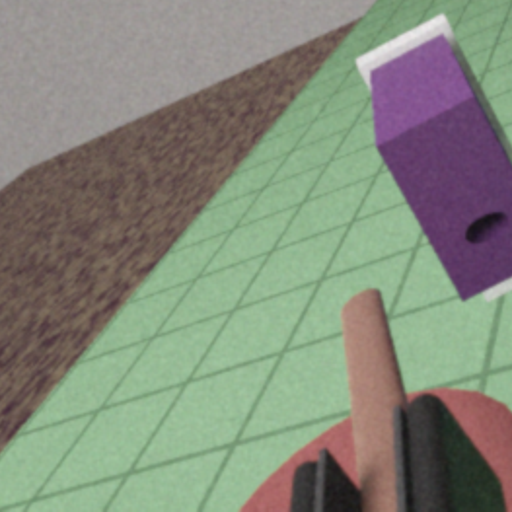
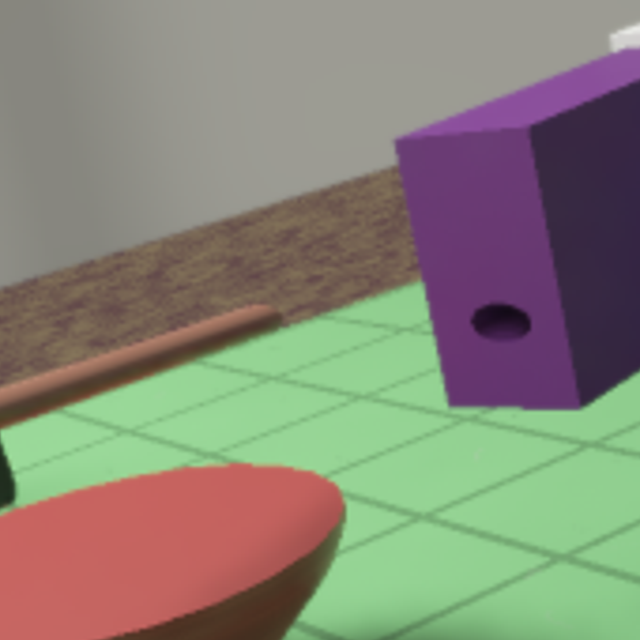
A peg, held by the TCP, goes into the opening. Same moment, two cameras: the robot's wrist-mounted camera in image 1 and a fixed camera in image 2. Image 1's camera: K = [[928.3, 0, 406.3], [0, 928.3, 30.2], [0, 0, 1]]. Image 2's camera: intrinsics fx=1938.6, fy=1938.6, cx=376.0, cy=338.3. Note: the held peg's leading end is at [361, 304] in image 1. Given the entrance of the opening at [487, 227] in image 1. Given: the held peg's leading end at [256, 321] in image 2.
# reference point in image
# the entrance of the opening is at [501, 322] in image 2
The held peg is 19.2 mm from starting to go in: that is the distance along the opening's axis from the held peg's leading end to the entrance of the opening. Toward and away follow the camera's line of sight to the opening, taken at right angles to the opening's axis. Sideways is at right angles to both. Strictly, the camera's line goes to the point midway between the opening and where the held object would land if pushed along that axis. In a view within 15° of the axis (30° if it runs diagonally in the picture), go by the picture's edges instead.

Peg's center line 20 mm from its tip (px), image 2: [165, 352]
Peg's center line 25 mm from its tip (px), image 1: [371, 360]
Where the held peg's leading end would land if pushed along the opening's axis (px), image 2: [344, 280]
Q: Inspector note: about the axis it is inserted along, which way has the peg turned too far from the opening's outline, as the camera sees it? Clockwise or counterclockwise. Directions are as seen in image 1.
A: counterclockwise
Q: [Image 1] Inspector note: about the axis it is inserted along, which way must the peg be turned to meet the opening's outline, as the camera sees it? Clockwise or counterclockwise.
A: clockwise
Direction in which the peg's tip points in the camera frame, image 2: [0.52, -0.20, 0.83]
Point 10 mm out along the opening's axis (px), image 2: [458, 346]
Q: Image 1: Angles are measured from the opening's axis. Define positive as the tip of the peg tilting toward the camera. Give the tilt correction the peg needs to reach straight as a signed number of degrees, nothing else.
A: 8
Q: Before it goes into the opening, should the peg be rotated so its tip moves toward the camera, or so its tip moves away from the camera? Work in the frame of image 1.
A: It should be rotated so its tip moves toward the camera.
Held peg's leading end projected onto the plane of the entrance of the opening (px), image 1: [360, 258]
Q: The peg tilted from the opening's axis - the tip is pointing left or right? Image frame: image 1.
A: Left
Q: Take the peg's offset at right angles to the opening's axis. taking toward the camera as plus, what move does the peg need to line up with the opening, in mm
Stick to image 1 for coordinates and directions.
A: +1 mm
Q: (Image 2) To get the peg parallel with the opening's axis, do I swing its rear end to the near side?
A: No
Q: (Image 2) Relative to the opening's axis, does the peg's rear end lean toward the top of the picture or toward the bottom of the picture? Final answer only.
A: Up
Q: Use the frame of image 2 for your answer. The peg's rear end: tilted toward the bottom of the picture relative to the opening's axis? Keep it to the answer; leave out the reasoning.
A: No
